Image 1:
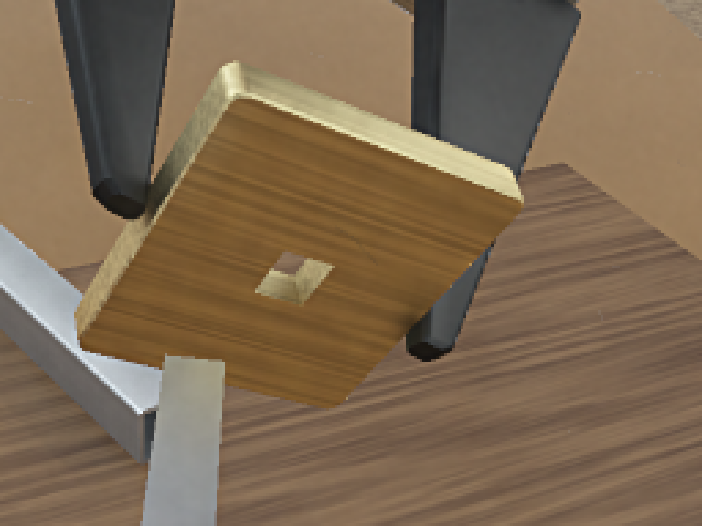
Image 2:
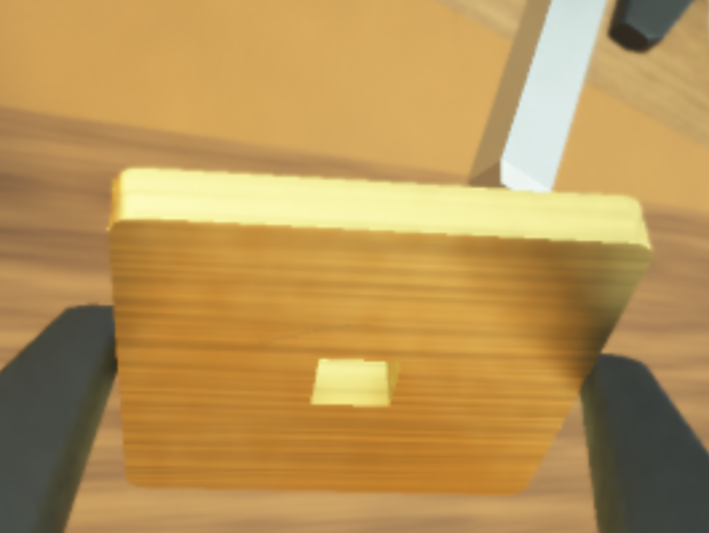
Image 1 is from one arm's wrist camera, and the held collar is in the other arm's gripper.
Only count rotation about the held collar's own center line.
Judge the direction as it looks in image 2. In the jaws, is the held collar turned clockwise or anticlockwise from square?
Clockwise
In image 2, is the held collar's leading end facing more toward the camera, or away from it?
Away
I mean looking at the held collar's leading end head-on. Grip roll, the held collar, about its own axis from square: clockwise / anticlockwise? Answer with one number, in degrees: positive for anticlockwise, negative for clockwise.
4
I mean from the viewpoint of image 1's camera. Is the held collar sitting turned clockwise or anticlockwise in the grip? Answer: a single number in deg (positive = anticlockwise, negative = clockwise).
4
